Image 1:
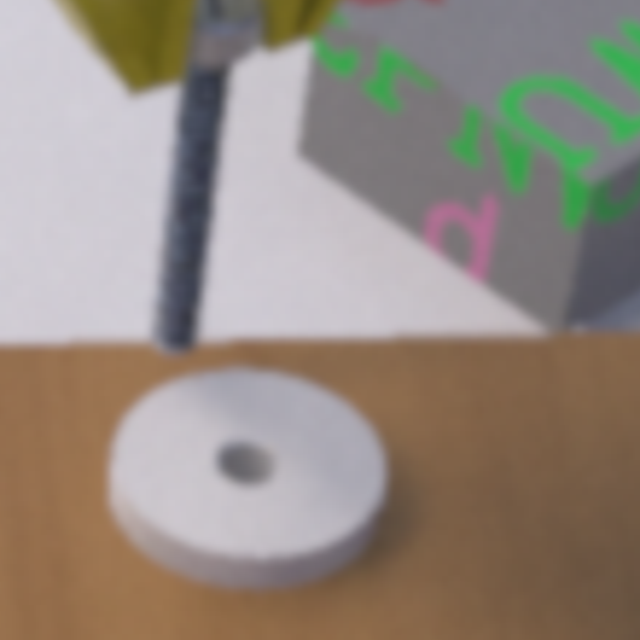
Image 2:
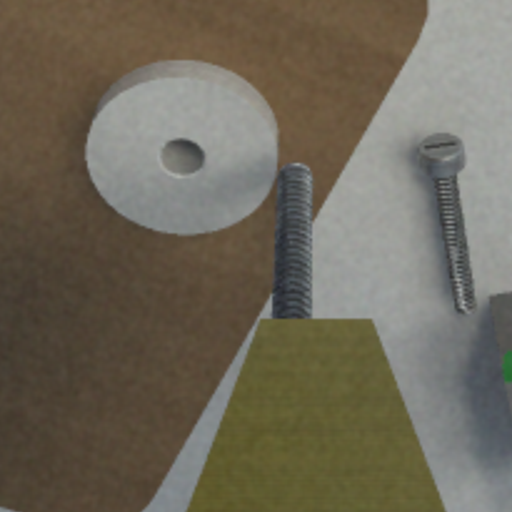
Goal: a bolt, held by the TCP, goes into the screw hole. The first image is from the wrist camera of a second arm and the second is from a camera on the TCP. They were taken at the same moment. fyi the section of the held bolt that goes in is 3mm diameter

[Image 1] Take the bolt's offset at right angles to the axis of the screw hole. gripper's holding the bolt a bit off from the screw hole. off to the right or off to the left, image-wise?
to the left
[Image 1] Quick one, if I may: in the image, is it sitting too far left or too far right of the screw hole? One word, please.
left
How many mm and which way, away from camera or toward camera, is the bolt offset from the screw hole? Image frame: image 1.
8 mm away from the camera.
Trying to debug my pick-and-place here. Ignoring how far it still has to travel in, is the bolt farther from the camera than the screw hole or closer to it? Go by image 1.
Farther
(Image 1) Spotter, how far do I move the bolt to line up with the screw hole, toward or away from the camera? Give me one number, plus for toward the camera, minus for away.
+8 mm
